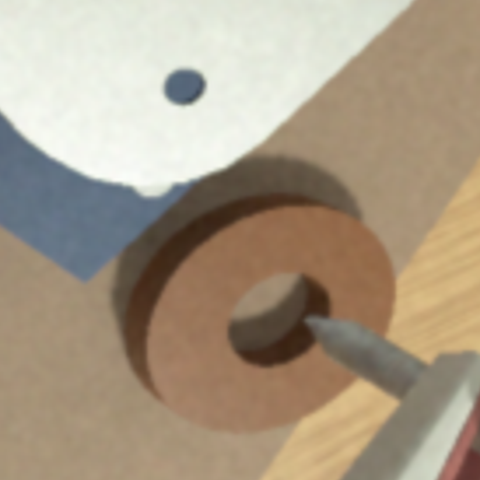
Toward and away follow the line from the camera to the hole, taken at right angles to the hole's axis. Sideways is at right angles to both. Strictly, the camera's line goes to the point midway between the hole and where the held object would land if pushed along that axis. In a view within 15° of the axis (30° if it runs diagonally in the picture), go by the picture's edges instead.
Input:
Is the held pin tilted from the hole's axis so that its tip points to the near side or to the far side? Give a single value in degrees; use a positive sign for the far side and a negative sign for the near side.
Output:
0
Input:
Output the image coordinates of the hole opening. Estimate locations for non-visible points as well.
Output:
(184, 86)
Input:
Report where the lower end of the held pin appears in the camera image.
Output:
(310, 320)
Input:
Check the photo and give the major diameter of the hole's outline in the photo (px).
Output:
44
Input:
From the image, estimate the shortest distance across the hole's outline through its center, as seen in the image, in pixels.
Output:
38
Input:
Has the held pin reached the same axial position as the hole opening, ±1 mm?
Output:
No
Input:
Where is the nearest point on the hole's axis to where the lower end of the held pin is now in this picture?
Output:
(360, 171)
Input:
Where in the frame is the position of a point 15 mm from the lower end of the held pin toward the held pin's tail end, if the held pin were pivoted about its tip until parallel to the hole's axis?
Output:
(382, 363)
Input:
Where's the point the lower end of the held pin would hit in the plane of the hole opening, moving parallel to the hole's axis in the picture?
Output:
(140, 217)
